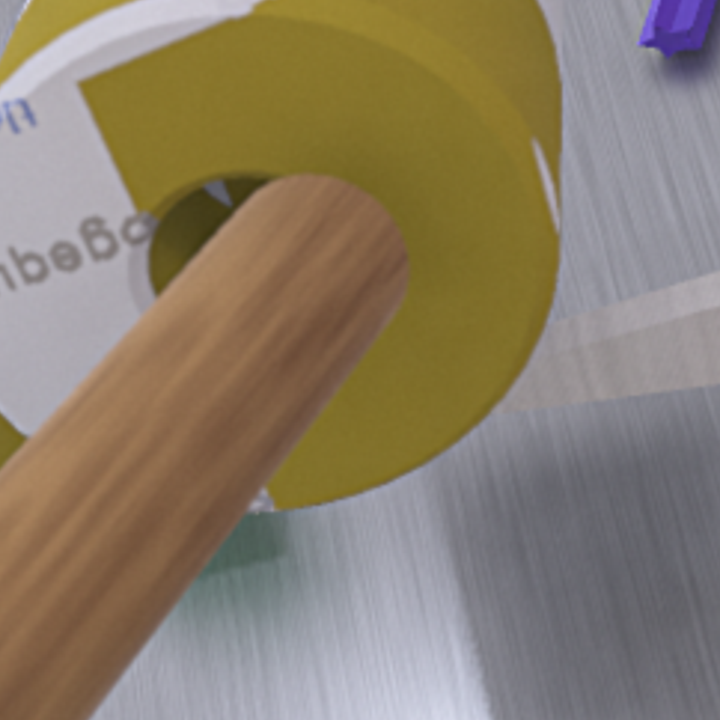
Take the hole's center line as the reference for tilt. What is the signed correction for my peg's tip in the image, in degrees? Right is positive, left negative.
-18°
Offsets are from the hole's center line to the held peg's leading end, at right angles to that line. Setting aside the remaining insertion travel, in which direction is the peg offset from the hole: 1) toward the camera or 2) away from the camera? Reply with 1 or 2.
1
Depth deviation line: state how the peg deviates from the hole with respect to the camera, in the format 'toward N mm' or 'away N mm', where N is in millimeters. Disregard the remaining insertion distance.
toward 8.2 mm
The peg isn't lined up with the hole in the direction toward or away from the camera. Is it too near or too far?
Too near
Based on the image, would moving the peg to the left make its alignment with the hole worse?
No
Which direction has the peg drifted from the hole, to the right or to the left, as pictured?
It has drifted to the right.
